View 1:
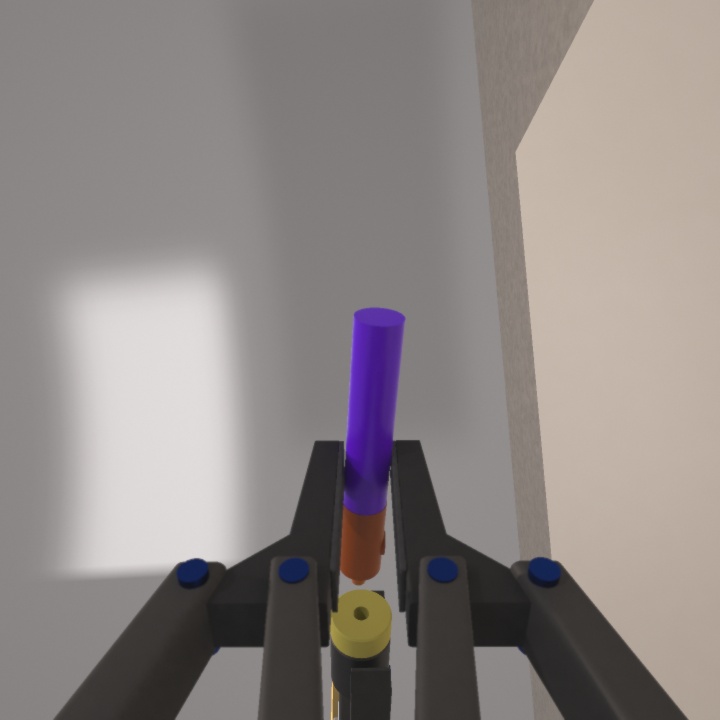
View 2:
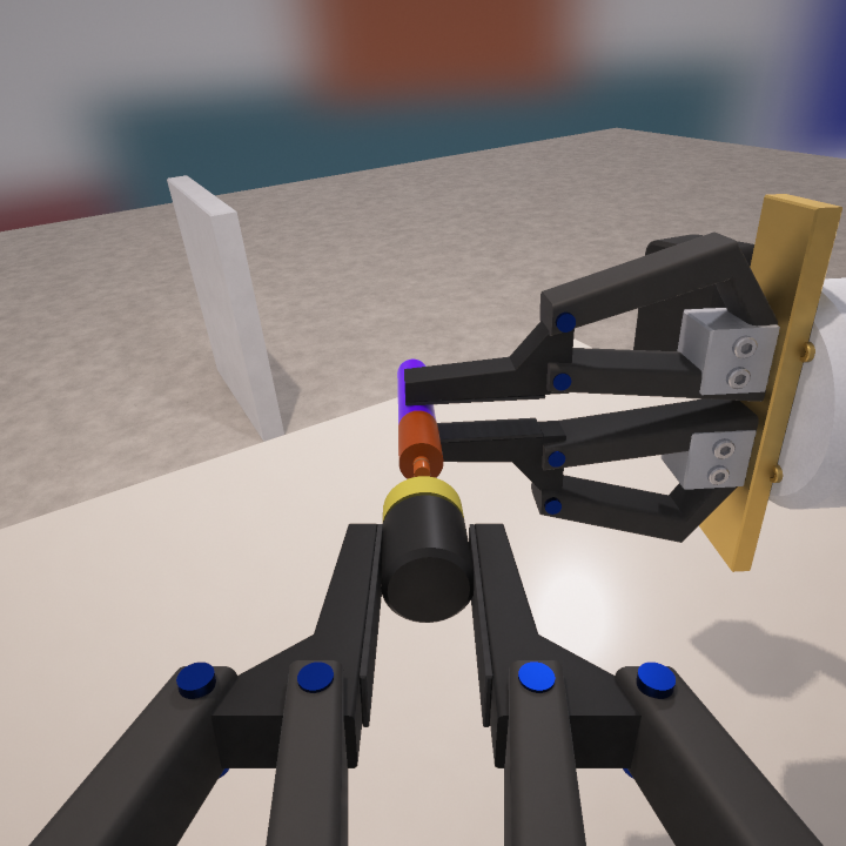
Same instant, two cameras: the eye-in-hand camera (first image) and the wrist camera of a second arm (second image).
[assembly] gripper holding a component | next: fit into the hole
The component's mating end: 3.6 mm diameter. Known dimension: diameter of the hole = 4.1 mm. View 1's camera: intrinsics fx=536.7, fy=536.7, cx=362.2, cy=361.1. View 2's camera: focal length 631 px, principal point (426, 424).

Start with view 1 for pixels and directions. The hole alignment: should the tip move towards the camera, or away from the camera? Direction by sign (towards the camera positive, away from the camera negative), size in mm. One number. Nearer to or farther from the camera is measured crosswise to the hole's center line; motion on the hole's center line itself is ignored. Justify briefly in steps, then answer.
View 1: tip at (358, 579), hole at (361, 613)
View 2: tip at (422, 474), hole at (422, 509)
Let g be the gap along the axis, d the offset away from view 1's camera, and s the offset to the right in view 1
s ≈ -0.9 mm
In view 1 it looks 7.3 mm out along the axis: 0.63 g + 0.78 d = 7.3
In view 2 it looks 0.6 mm across the axis (right is positive): -1.0 d - 0.02 s = 0.6
Solving: g = 12.3 mm, d = -0.6 mm
Final answer: -0.6

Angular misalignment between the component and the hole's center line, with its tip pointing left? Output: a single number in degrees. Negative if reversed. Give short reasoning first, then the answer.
Tip at (358, 579)
50 mm back along its center line: (372, 400)
If it were straight, that would be at (362, 400)
The difference has a component of 10.4 px right
At about 4.98 px/mm, that's 10.4 / 4.98 = 2.1 mm
Its back end leans asin(2.1 / 50) = 2° that way, so its tip points left
Final answer: 2

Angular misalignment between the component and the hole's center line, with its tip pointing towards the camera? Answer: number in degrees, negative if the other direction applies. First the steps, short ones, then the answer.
Tip at (358, 579)
50 mm back along its center line: (372, 400)
If it were straight, that would be at (362, 400)
The difference has a component of 0.3 px away from the camera
At about 2.49 px/mm, that's 0.3 / 2.49 = 0.1 mm
Its back end leans asin(0.1 / 50) = 0° that way
Final answer: 0

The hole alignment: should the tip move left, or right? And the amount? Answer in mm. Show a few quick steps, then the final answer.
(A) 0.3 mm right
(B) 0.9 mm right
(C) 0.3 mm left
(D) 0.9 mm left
Tip at (358, 579), hole at (361, 613)
Gap along the axis ≈ 12.3 mm
Pushed straight in, it lands at (357, 615)
Its miss has a component of 3.6 px left
Scale that way ≈ 3.97 px/mm
Offset = 3.6 / 3.97 = 0.9 mm
Final answer: B
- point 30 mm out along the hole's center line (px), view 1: (363, 521)
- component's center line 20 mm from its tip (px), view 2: (418, 436)
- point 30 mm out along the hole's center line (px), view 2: (417, 440)
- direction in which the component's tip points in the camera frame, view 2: [0.05, 0.39, -0.92]
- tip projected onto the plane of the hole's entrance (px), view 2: (425, 505)
